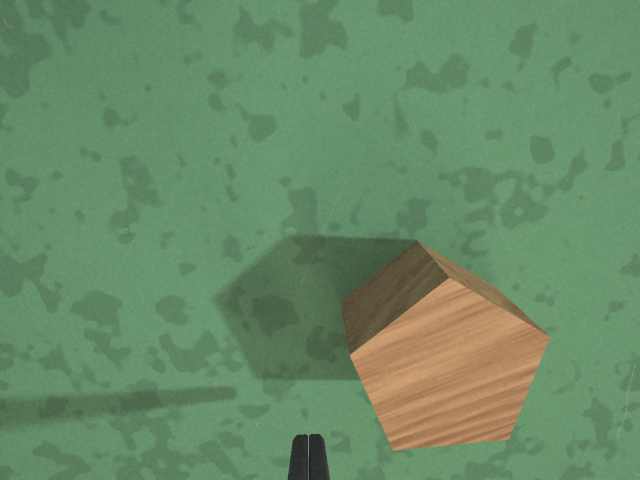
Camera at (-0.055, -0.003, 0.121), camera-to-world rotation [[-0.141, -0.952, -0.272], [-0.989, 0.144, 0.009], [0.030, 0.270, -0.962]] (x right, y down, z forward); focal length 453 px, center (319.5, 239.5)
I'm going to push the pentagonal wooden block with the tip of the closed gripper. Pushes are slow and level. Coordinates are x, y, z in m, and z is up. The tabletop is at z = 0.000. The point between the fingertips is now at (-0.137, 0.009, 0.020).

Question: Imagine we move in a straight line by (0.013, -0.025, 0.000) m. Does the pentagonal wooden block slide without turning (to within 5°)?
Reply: Yes

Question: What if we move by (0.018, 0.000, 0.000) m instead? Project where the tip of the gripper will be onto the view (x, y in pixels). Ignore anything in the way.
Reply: (297, 379)
